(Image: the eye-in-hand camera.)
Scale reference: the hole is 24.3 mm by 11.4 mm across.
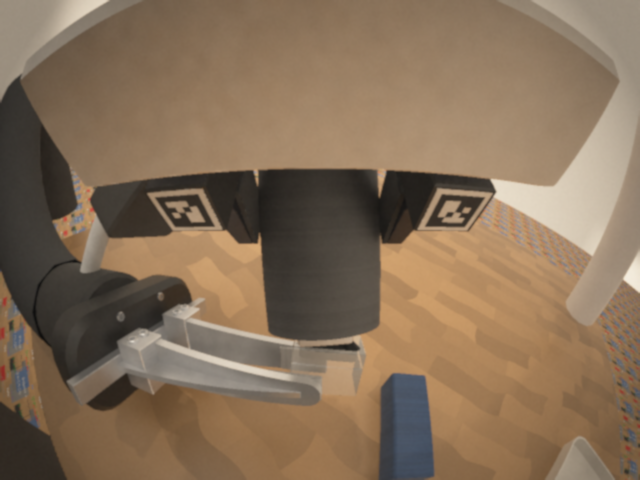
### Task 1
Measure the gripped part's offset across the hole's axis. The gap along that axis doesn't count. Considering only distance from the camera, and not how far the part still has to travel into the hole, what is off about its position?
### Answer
It is too close to the camera

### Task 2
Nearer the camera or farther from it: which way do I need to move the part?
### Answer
Farther from it.

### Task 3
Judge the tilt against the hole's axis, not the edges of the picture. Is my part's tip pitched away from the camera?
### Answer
No.

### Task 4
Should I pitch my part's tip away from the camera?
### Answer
Yes.

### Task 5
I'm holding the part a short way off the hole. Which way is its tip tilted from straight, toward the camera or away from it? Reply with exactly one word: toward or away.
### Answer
toward

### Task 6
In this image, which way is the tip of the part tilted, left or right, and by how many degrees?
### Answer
Right, 10 degrees

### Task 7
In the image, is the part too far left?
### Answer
Yes

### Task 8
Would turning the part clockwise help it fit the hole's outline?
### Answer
Yes.
